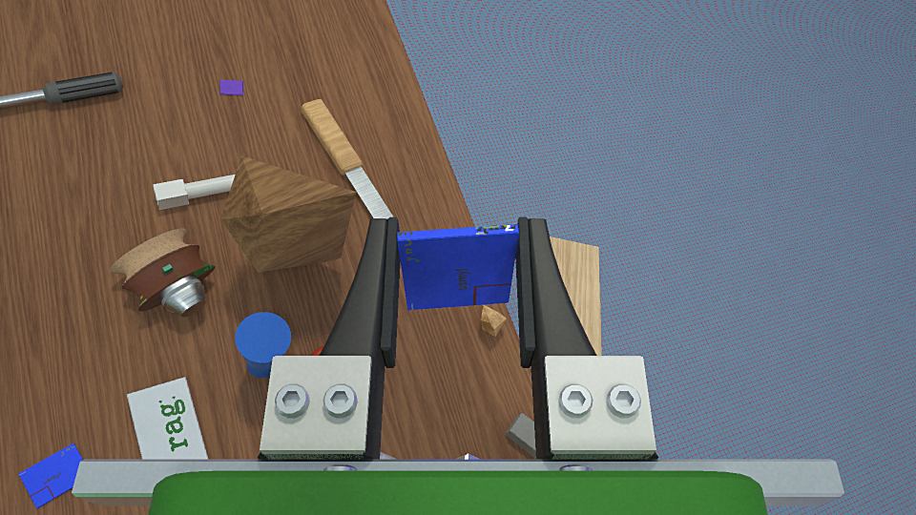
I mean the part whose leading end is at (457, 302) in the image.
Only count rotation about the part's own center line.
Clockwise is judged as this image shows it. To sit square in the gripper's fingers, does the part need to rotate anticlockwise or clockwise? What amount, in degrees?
clockwise, 4.7°
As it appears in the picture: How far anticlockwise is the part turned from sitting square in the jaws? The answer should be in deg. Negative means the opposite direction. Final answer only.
4.7
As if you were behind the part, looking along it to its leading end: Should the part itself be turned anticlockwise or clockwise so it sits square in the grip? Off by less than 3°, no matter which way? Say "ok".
clockwise
